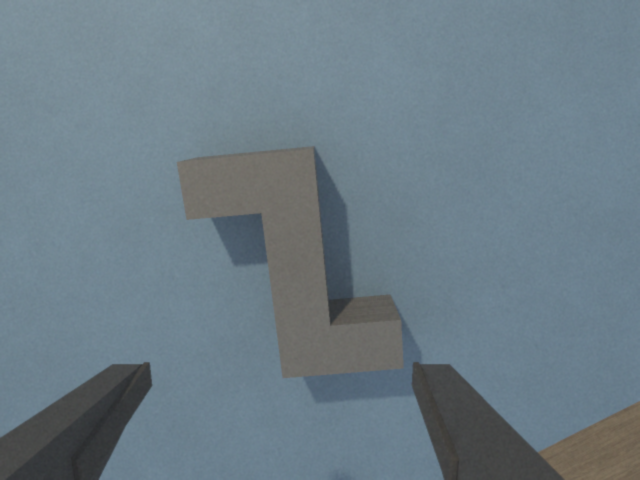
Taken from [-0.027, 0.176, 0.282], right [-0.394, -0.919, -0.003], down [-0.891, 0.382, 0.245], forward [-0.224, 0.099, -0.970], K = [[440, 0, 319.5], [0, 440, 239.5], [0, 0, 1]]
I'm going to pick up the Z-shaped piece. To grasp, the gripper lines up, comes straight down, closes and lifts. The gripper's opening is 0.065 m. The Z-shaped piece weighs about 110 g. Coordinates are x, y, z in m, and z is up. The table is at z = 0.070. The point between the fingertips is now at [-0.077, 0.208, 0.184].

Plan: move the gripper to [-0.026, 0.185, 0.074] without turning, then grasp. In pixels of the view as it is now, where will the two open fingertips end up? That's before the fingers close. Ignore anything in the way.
[231, 134] and [372, 134]

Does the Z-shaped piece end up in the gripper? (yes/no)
no

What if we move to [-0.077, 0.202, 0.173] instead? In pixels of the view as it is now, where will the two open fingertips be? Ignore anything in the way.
[188, 342] and [426, 342]

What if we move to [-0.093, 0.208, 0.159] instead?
[205, 371] and [413, 371]

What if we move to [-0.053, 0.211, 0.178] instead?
[106, 281] and [364, 281]

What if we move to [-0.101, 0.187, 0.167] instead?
[275, 384] and [496, 384]

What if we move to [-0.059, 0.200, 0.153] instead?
[186, 260] and [398, 259]

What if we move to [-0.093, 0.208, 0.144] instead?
[217, 348] and [404, 348]
